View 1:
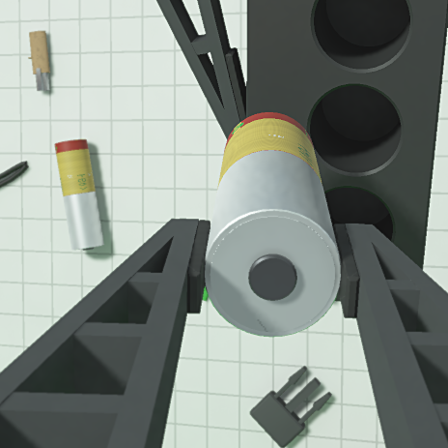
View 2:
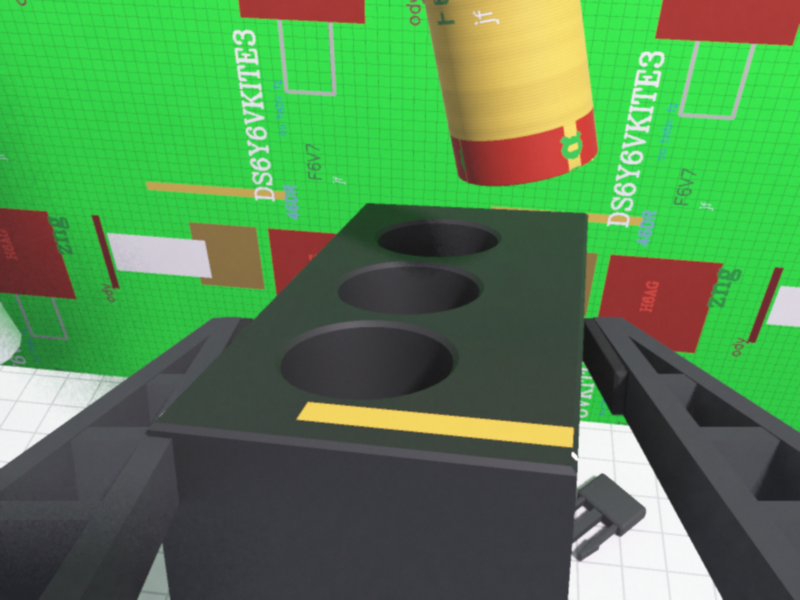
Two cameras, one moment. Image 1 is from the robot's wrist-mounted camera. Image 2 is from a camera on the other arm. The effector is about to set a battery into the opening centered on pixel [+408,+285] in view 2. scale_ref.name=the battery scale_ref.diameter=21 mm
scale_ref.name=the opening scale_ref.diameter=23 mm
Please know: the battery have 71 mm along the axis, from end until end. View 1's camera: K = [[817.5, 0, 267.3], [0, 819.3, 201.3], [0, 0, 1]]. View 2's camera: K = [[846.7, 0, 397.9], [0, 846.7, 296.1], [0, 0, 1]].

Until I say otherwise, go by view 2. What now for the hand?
Tilt the battery's rear end 11 degrees right and 4 degrees farther from the camera, pivoting on its tip. Shift the battery 18 mm left and 2 mm farther from the camera. Then push it straight in.

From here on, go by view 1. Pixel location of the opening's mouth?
(354, 131)

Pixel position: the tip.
(269, 156)

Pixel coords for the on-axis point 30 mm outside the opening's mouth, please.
(343, 173)

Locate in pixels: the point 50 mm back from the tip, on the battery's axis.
(271, 230)

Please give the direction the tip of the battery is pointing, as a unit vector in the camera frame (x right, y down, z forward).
[-0.01, -0.31, 0.95]

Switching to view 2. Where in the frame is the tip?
(527, 163)

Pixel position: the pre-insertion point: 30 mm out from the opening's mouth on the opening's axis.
(407, 97)

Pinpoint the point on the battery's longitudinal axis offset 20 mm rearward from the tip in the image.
(505, 27)

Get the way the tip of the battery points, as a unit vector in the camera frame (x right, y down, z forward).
[0.21, 0.89, 0.40]

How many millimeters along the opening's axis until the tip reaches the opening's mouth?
21 mm

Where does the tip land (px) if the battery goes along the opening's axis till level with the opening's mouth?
(521, 291)

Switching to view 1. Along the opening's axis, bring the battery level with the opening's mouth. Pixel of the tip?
(283, 129)
